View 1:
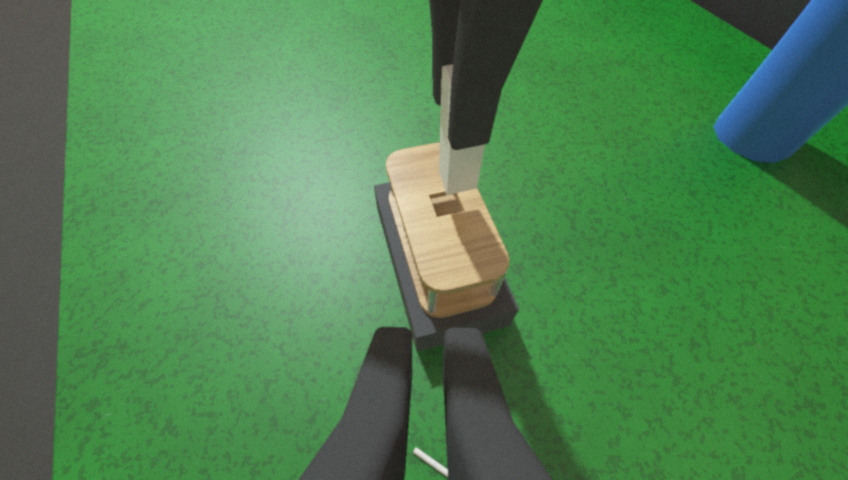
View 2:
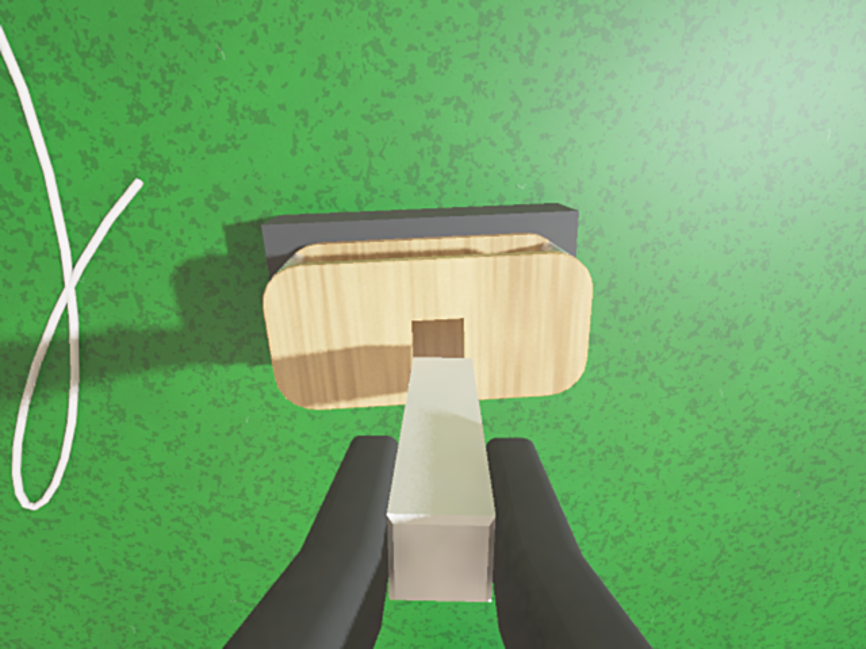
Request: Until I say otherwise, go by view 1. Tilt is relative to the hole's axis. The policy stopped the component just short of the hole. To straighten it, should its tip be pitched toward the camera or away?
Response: Its tip should be pitched toward the camera.

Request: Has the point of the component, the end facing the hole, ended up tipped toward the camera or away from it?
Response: Away from it

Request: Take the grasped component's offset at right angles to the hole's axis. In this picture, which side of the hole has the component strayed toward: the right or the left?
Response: It has strayed toward the right.

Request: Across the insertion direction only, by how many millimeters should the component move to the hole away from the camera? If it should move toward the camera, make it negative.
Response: -1.8 mm

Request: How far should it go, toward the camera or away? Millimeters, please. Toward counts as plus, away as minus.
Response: +1.8 mm

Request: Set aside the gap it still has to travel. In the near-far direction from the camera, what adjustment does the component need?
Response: Move it nearer the camera.
